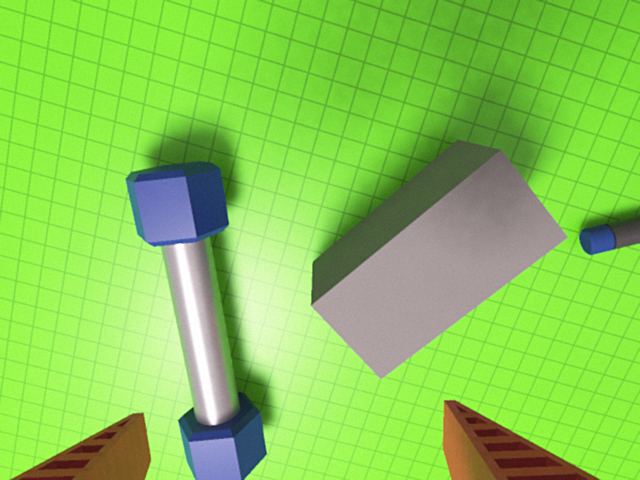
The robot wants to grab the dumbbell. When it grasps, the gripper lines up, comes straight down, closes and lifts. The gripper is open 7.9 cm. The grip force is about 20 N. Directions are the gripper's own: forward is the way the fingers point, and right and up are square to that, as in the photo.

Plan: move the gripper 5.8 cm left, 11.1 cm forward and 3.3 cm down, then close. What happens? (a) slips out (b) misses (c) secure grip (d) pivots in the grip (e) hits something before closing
a

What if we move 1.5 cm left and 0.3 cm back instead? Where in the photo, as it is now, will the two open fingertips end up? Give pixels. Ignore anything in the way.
(86, 447) and (388, 434)
